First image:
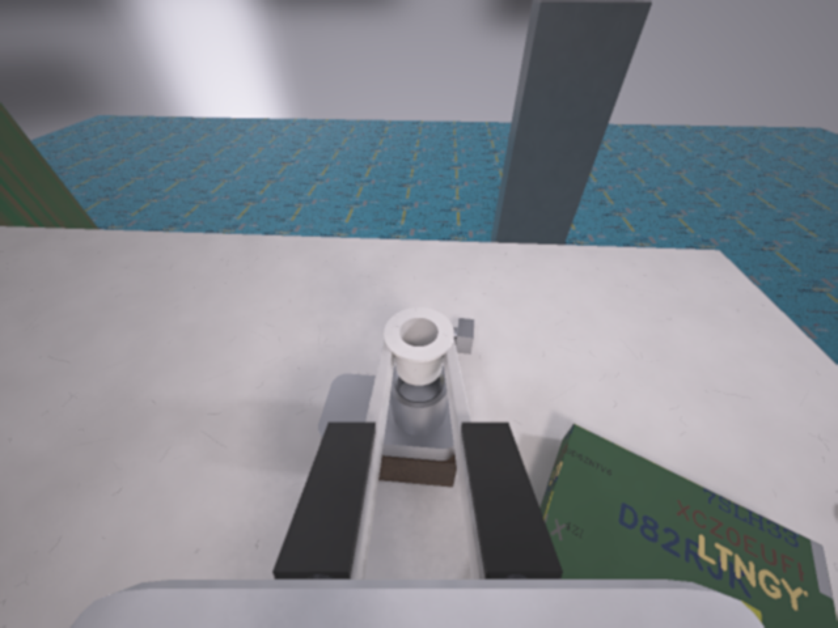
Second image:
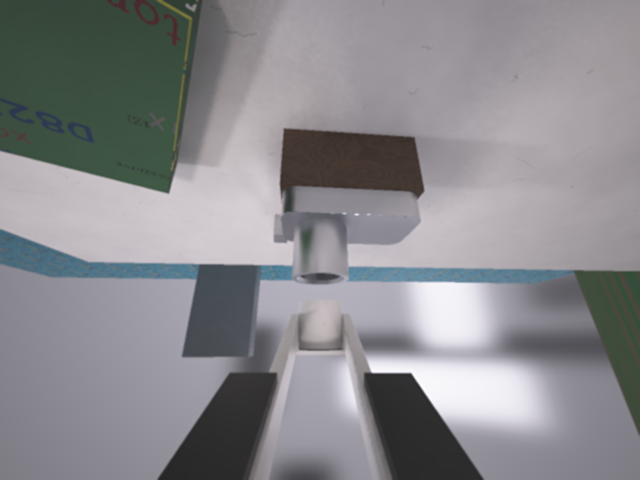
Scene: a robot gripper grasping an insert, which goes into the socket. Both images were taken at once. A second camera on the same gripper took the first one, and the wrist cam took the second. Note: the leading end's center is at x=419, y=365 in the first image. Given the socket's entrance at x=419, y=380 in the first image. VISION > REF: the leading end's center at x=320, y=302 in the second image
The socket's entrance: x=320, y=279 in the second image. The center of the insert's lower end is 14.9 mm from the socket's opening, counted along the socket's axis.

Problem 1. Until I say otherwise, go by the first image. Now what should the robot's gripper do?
It's lined up and straight, so guide it straight in.
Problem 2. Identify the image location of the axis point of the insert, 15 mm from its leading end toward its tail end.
x=418, y=348
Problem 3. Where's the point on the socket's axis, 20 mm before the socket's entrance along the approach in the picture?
x=419, y=359
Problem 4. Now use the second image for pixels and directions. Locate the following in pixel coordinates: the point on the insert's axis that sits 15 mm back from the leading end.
x=320, y=328
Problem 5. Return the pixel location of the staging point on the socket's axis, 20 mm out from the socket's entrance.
x=320, y=311
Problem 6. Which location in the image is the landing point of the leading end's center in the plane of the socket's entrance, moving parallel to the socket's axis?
x=320, y=279
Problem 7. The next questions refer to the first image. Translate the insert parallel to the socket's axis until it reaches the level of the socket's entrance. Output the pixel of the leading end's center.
x=419, y=380
